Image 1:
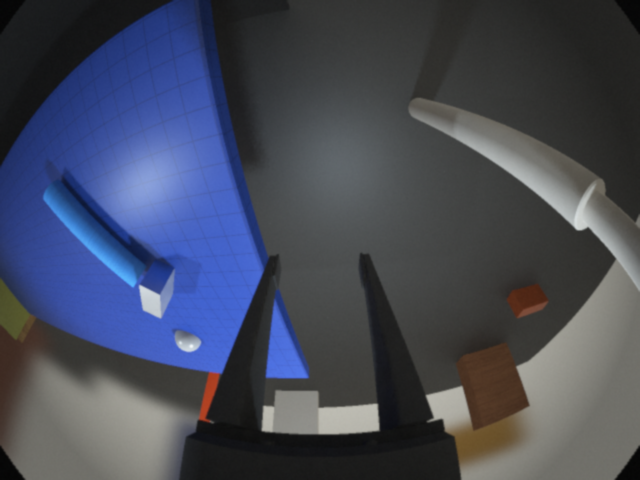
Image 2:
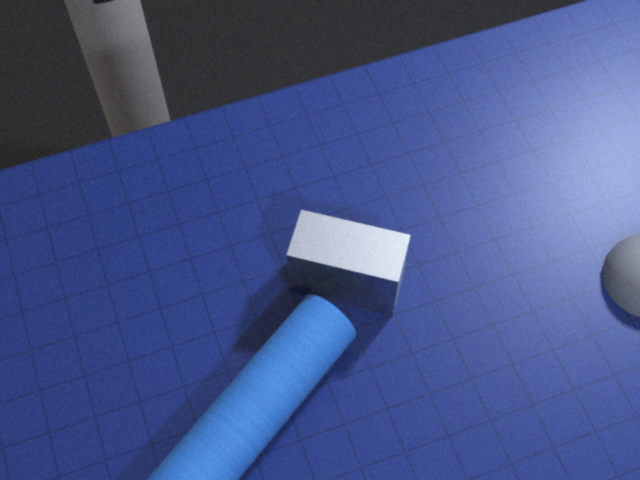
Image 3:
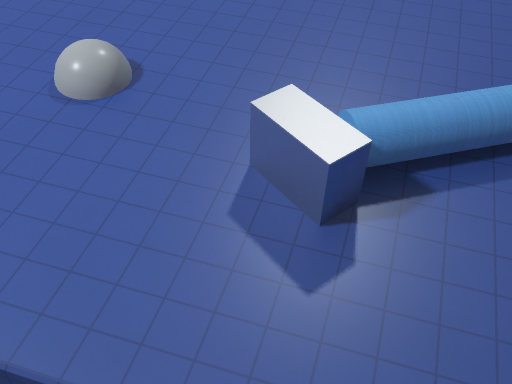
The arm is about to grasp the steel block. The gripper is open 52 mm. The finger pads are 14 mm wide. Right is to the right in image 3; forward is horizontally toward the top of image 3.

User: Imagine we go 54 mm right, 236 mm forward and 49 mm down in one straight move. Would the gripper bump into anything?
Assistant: Yes.
